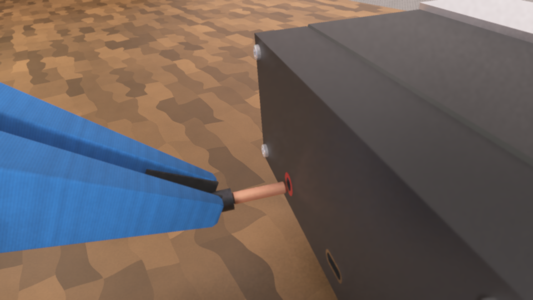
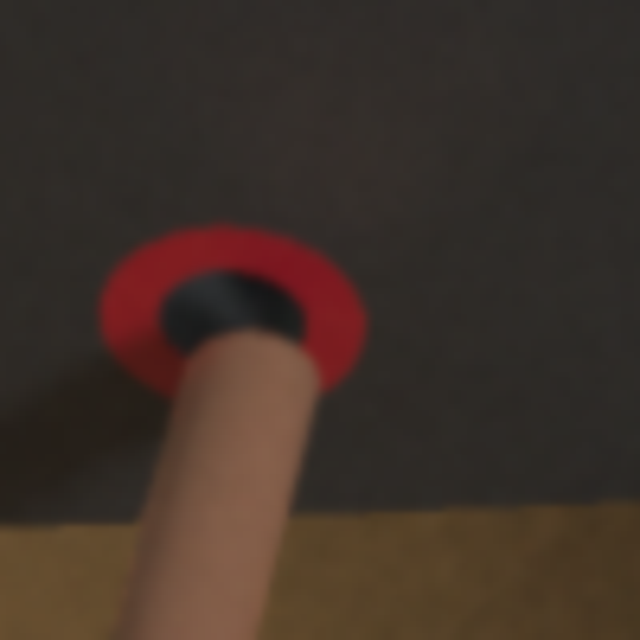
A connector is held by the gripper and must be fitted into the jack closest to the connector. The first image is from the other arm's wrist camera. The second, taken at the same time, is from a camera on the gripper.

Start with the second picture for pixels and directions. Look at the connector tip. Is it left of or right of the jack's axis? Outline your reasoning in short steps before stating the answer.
Tip at (256,361), jack at (233,320)
Gap along the axis ≈ 1.4 mm
Pushed straight in, it lands at (267,322)
Its miss has a component of 33.7 px right
Scale that way ≈ 32.79 px/mm
Offset = 33.7 / 32.79 = 1.0 mm
Answer: right

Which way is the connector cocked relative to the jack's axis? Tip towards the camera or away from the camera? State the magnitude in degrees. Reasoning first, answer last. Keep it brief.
If it were straight, the connector would be seen about 51° from end-on
It's seen about 53° from end-on
Its back end leans 53 - 51 = 2° away from the camera, so its tip points towards the camera
Answer: towards, 2 degrees
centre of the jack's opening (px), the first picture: (288,184)
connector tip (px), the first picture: (285,187)
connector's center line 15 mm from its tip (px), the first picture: (241,196)
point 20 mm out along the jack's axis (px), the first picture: (229,196)
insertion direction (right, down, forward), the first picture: [0.97, -0.18, 0.18]
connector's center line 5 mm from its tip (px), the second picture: (217,507)
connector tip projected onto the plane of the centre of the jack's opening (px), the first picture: (289,186)

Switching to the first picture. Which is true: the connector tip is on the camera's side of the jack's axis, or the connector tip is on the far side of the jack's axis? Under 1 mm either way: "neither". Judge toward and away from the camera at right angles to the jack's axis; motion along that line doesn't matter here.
neither

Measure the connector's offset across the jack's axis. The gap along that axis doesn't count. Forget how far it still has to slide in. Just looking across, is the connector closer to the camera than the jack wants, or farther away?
closer

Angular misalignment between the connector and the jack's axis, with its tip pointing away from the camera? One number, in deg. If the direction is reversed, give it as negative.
-1
